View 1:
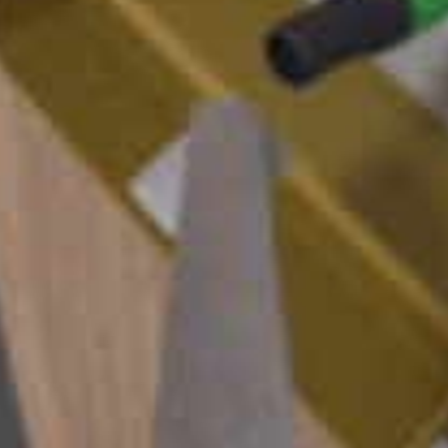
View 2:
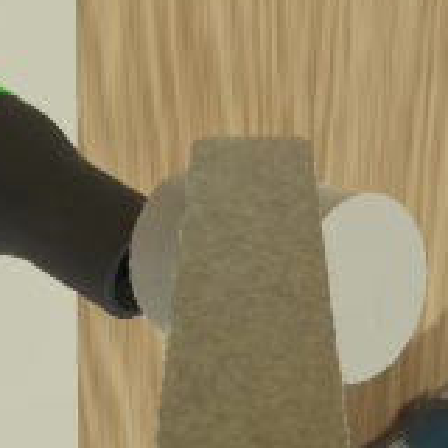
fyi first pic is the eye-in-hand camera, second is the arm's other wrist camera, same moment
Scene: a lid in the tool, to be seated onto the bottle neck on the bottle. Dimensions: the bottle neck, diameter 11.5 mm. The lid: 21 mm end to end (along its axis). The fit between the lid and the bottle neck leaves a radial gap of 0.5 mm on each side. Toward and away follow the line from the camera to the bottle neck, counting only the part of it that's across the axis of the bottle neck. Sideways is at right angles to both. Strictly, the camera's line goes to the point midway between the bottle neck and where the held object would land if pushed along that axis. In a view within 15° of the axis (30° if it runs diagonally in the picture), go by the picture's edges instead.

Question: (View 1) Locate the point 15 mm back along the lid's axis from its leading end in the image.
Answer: (191, 194)

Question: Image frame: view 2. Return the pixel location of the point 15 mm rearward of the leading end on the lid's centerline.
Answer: (312, 276)

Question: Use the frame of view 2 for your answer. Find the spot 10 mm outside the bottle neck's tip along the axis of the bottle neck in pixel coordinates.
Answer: (225, 314)

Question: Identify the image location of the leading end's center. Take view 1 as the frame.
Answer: (255, 131)

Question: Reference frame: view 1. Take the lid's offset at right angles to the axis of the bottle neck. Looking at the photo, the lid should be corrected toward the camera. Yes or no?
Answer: Yes

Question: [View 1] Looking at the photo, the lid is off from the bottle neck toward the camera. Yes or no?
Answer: No

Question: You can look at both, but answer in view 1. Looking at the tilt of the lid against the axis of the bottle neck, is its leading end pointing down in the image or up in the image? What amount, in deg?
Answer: 14° up

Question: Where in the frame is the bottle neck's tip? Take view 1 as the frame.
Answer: (284, 58)

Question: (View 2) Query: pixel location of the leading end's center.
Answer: (194, 249)

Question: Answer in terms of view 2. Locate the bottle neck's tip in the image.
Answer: (148, 267)

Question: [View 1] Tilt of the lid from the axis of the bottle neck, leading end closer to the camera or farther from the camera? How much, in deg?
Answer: 15° closer

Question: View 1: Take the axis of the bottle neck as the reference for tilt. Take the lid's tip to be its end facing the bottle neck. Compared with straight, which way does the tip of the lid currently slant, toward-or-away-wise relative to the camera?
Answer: Toward the camera

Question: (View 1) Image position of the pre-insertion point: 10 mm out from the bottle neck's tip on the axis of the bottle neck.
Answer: (239, 82)

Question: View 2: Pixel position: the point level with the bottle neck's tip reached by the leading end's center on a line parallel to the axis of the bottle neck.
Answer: (124, 208)

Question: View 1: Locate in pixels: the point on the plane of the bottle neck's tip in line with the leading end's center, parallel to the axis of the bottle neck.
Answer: (293, 108)

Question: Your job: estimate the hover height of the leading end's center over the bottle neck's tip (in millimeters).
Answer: 8.8

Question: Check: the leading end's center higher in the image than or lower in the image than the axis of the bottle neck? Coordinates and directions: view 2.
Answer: higher
